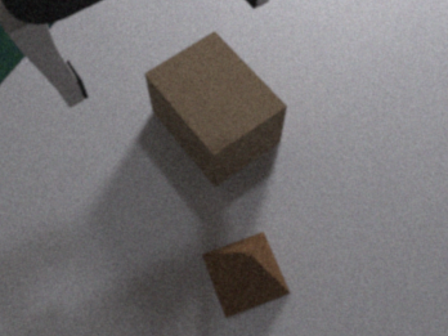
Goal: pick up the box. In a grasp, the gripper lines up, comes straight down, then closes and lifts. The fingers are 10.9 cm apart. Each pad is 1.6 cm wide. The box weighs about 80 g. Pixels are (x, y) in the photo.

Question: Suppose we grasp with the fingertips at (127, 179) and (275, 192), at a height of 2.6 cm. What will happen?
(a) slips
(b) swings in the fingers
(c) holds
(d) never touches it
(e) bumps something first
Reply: d
